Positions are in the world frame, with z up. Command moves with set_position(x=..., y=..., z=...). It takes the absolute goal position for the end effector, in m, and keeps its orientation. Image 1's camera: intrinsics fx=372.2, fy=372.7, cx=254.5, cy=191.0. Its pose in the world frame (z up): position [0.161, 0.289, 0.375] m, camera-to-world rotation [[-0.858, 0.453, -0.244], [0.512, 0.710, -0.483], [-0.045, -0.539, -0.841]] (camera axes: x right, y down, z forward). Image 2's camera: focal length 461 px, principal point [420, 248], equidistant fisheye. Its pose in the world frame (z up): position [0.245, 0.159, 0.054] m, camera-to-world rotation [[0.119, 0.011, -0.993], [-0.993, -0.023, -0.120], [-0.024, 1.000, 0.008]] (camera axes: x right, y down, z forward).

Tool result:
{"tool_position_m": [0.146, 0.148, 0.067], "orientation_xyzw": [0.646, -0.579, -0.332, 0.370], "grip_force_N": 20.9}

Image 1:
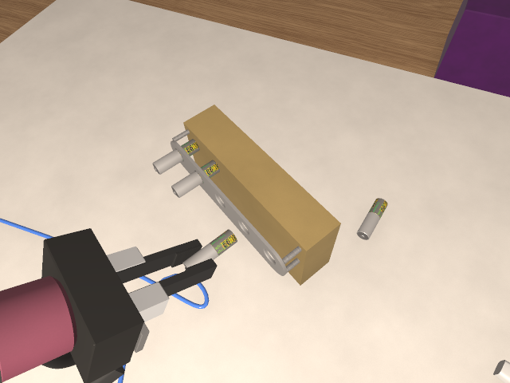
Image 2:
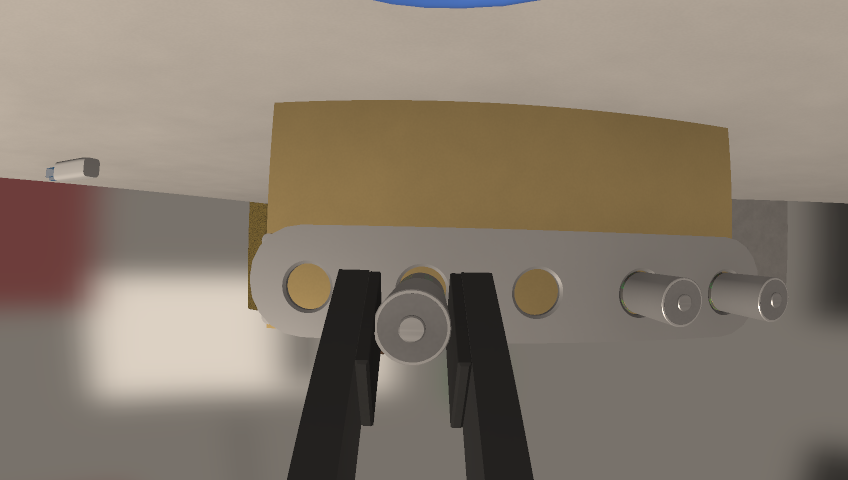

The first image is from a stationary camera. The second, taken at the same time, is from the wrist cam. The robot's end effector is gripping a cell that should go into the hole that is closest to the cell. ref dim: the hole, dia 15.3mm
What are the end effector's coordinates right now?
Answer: [0.146, 0.148, 0.067]
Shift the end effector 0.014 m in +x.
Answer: set_position(x=0.160, y=0.148, z=0.067)
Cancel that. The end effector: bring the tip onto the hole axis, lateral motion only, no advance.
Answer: set_position(x=0.146, y=0.148, z=0.066)
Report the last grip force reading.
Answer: 20.9 N
